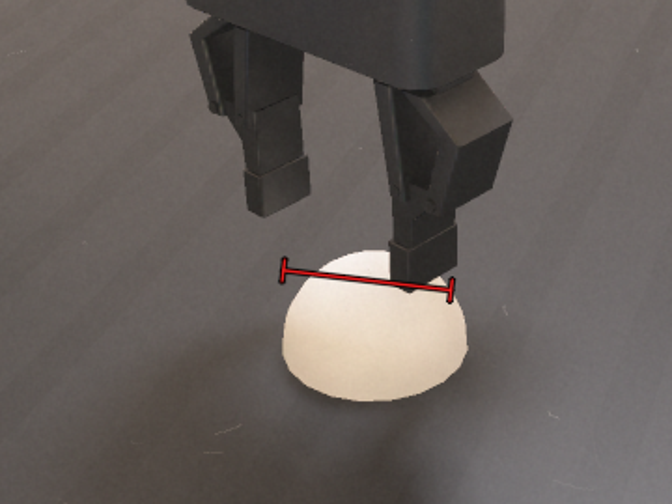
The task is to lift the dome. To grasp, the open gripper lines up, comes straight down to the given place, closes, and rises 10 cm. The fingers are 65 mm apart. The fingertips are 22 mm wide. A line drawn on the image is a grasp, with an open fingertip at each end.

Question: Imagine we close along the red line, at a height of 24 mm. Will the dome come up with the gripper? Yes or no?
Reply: No
